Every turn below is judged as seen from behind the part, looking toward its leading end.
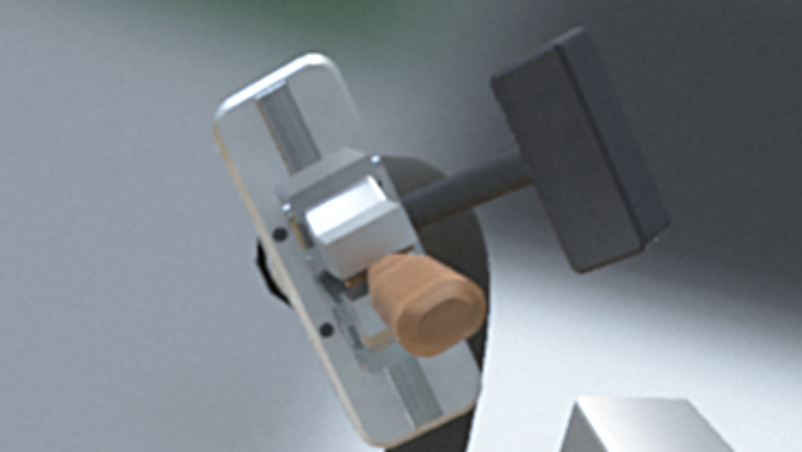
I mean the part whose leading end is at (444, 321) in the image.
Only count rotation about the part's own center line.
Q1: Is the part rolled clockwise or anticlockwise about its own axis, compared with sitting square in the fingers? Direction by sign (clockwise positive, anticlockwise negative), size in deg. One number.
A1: 6
